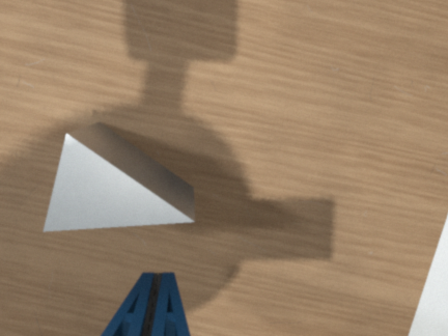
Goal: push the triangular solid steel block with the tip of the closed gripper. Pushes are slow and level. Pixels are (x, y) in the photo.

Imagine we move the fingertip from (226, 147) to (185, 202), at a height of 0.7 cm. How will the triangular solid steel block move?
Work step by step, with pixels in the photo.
In the photo, it goes mostly down.
The center of mass is at (115, 180). Projected to the push's height, it's at (122, 172).
The push's line passes right of the center of mass.
Pushing down, right of the center of mass, turns it clockwise.
Answer: It slides, and turns clockwise by about 35° (seen from above).
